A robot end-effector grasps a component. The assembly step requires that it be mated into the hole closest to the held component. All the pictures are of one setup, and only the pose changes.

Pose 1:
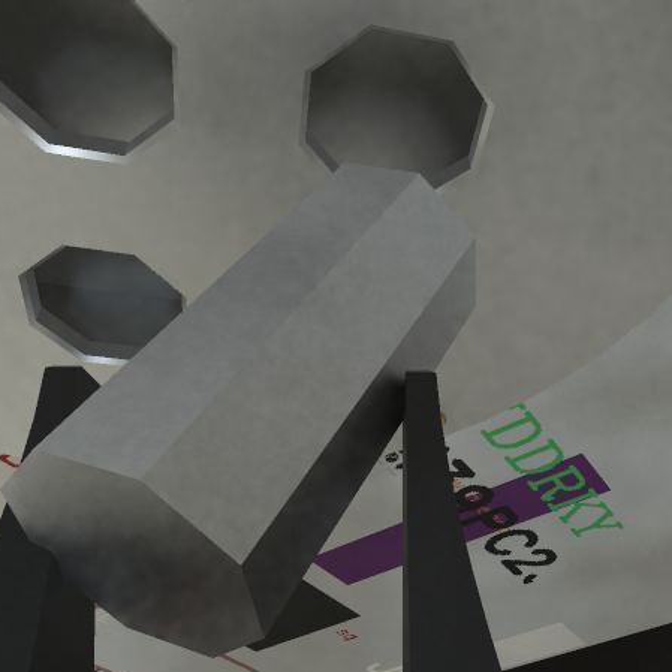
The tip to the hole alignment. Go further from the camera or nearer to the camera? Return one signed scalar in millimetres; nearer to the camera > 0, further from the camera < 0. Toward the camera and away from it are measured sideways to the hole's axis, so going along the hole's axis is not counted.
6
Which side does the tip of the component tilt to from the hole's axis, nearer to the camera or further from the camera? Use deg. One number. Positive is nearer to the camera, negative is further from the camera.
-7
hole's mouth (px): x=395, y=126
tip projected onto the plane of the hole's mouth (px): x=387, y=160

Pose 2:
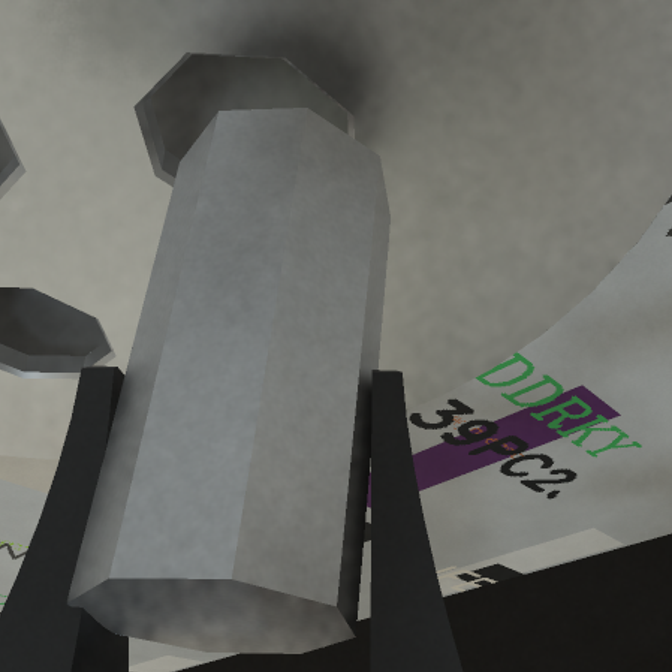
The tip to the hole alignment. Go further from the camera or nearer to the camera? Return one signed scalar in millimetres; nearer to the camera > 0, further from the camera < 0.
-2
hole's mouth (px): x=251, y=147
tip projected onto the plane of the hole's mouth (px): x=292, y=143

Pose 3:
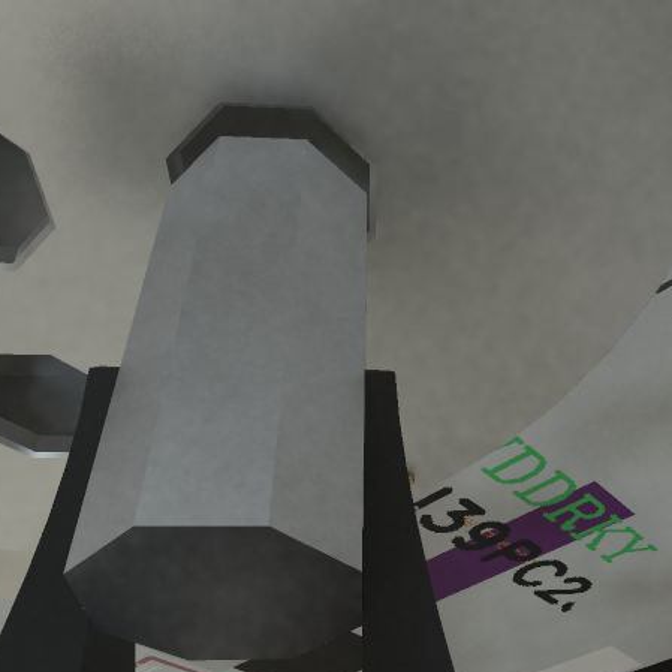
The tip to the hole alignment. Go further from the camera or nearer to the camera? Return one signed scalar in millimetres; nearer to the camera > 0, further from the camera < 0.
0
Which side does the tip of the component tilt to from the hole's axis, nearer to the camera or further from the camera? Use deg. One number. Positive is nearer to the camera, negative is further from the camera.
0
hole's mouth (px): x=276, y=199
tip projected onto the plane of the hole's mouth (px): x=276, y=199

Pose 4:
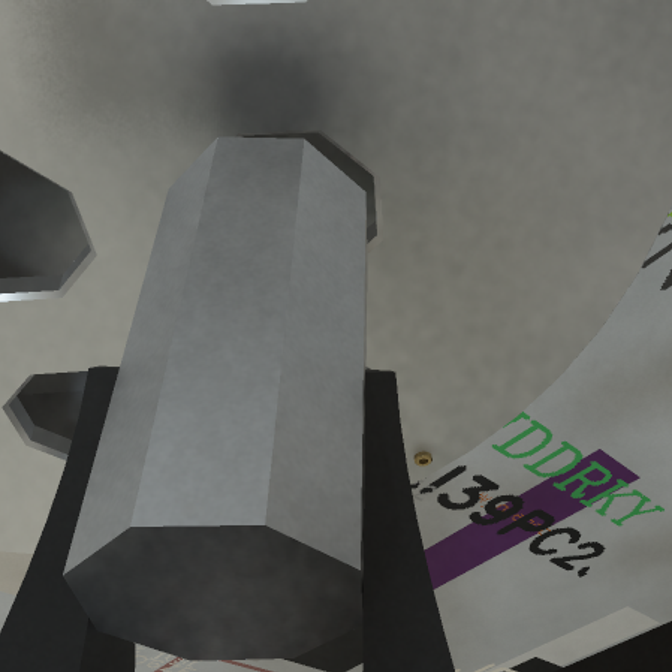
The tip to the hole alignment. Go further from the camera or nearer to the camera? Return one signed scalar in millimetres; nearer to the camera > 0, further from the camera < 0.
-10
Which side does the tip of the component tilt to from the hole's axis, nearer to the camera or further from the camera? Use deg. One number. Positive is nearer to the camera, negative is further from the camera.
0
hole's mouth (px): x=292, y=214
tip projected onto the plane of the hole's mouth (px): x=274, y=162

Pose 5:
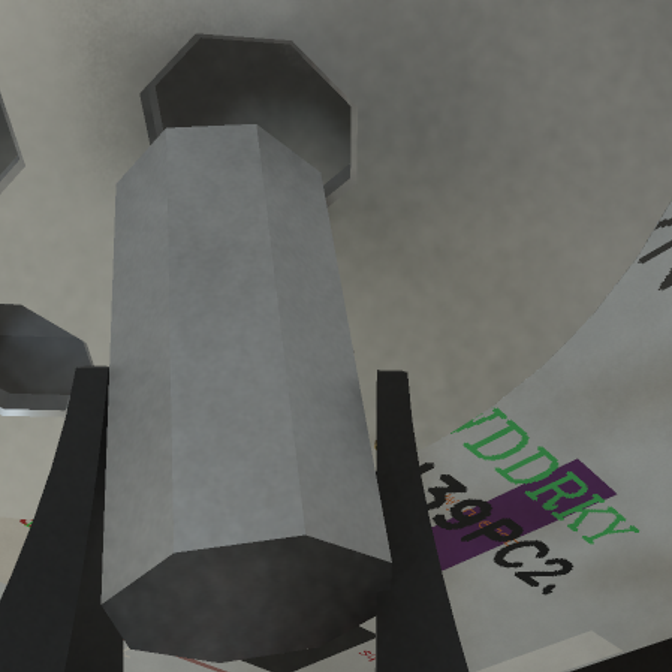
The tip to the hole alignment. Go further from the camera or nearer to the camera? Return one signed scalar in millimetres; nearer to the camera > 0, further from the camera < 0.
6
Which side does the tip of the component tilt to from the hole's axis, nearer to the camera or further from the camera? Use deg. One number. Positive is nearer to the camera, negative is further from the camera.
1
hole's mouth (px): x=254, y=141
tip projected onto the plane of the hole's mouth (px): x=234, y=169
